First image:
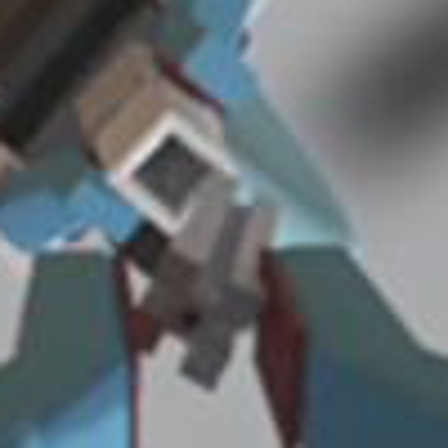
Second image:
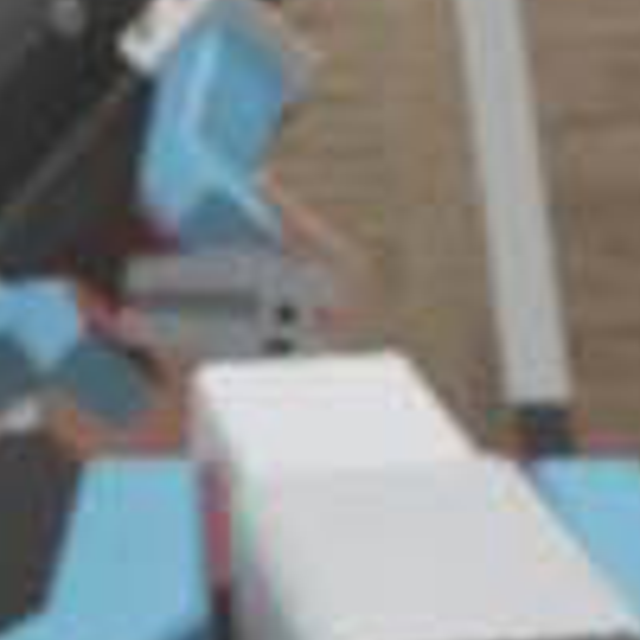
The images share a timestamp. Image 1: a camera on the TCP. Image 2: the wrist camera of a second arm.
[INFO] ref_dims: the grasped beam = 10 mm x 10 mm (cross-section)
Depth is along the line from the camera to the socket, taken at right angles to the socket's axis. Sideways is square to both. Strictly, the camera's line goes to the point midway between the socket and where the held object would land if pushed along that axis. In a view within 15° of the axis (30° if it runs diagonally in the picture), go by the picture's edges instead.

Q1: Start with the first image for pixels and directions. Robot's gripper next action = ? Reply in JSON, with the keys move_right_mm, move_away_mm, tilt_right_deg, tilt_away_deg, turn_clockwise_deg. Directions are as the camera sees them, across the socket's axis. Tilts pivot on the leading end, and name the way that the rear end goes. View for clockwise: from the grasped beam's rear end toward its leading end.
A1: {"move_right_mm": -5.4, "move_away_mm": 1.0, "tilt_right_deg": 7, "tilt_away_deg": 18, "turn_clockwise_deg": 14}
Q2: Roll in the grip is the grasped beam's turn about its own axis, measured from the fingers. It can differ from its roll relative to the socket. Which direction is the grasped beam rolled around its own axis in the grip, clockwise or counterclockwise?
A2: clockwise
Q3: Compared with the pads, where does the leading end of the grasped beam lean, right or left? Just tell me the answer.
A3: right
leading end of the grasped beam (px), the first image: (232, 215)
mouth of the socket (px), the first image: (172, 174)
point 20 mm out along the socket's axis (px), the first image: (192, 218)
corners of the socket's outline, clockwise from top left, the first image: (170, 131), (216, 171), (173, 216), (127, 177)
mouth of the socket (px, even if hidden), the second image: (298, 460)
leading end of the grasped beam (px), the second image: (285, 314)
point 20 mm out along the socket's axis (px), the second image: (243, 361)
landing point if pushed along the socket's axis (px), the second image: (369, 443)
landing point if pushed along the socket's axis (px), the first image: (198, 154)
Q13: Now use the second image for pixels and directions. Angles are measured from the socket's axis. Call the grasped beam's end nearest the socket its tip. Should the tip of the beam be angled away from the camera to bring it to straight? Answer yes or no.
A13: yes
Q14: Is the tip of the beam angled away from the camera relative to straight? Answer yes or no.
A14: no
